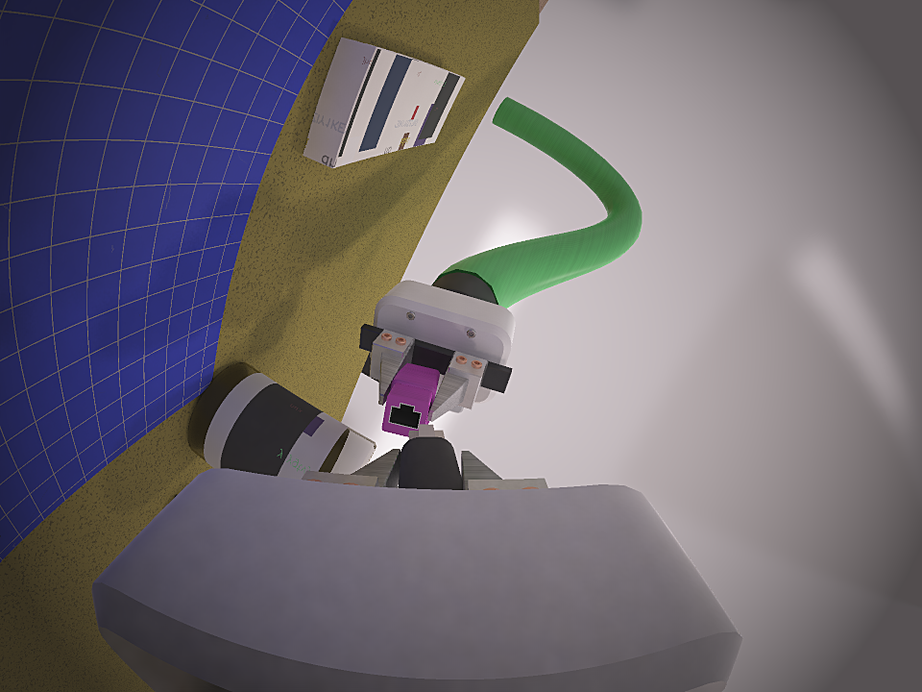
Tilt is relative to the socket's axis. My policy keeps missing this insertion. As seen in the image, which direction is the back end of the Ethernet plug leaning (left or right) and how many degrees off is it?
Right, 6 degrees
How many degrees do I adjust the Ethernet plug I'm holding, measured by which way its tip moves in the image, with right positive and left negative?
6°
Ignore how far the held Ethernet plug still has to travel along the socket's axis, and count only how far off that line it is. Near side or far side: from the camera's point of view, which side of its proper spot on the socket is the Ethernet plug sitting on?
Near side
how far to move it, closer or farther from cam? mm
farther, 8 mm
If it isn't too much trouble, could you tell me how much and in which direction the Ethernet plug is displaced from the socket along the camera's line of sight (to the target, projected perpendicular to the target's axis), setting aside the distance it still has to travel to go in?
8 mm toward the camera
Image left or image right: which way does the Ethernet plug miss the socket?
Image right
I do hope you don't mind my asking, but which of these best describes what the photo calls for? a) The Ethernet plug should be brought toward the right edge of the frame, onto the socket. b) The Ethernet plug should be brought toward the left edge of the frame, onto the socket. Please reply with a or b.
b
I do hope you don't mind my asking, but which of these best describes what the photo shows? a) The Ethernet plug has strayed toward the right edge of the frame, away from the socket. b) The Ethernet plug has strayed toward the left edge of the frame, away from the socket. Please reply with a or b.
a
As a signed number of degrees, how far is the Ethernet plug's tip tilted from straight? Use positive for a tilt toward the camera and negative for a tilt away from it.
-7°
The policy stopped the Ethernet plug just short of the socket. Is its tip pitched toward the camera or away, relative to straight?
Its tip is pitched away from the camera.
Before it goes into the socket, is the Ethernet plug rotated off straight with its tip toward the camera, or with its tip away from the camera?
It's rotated with its tip away from the camera.
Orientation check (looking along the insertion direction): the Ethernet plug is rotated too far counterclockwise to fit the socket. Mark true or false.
True
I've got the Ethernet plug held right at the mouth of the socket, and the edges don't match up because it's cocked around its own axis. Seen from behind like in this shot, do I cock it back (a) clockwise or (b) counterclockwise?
a
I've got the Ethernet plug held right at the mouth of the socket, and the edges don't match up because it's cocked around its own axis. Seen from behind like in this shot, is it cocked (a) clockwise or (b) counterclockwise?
b
